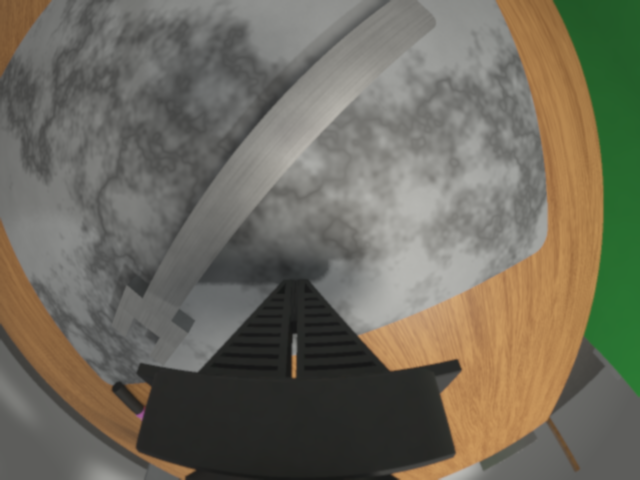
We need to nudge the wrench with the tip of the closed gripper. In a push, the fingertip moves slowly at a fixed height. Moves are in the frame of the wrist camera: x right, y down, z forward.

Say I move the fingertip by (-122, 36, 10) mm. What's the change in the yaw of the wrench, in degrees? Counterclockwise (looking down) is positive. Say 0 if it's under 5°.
-16

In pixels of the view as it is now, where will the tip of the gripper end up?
(131, 324)

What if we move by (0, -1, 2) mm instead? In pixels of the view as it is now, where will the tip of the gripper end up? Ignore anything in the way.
(296, 283)

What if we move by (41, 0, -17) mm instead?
(382, 292)

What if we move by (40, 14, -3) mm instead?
(372, 313)
